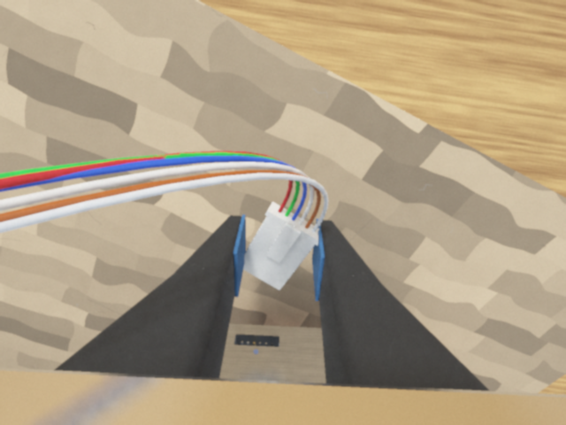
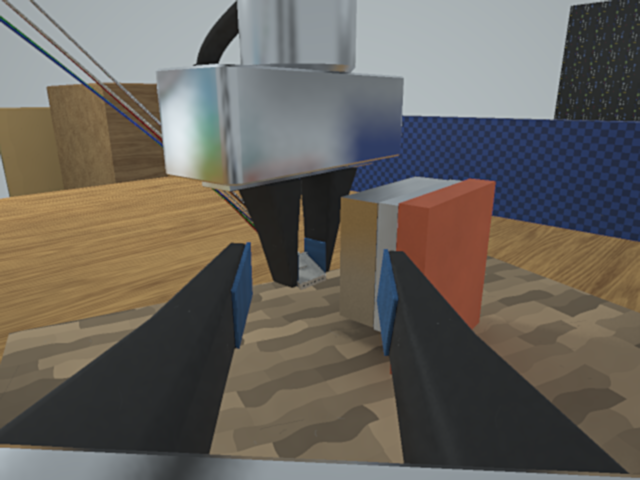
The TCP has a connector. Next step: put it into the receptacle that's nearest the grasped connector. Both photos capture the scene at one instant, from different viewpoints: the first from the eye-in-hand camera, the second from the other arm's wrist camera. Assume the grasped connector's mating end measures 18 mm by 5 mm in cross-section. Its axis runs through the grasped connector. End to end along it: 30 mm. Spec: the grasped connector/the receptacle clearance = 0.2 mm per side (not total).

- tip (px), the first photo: (260, 274)
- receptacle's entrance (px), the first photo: (257, 340)
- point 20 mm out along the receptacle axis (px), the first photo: (257, 305)
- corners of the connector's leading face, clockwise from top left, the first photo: (241, 257), (283, 281), (279, 290), (236, 266)
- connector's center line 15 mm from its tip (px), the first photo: (277, 249)
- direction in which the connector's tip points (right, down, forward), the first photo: [-0.43, 0.67, 0.61]
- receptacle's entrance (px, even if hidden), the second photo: (357, 291)
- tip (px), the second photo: (313, 282)
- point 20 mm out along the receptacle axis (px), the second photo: (329, 283)
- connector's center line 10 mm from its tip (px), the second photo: (306, 274)
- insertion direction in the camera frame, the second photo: [0.77, 0.19, -0.60]
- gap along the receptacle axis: 33 mm
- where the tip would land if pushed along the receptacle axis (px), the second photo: (357, 296)
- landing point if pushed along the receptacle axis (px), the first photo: (259, 334)

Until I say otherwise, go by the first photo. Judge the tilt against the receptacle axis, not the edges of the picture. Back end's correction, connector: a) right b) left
b

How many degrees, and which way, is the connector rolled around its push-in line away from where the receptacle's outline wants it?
14° clockwise.

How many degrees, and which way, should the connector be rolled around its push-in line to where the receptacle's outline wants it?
14° counterclockwise.

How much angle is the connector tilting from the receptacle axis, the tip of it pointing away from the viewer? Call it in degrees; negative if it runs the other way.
12

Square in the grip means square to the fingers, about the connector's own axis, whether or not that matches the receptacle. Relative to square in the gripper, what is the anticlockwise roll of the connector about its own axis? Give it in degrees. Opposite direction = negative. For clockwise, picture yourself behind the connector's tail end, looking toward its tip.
-16

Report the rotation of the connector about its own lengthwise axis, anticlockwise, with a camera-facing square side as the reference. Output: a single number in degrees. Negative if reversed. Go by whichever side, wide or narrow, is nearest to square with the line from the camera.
7

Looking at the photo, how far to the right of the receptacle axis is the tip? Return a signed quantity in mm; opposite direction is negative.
1

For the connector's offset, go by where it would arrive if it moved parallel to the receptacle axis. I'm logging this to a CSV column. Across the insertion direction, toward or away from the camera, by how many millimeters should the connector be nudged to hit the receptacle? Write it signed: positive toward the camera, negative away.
3

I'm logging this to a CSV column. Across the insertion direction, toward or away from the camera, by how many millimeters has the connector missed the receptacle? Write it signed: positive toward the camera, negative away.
-3

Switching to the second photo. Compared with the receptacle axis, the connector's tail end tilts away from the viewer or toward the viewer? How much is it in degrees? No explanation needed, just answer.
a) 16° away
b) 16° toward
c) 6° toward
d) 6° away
a

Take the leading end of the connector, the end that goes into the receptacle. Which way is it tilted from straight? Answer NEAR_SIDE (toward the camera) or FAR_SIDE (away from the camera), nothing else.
NEAR_SIDE

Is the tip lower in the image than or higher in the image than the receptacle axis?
lower

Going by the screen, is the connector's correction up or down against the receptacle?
The correction is up on the screen.
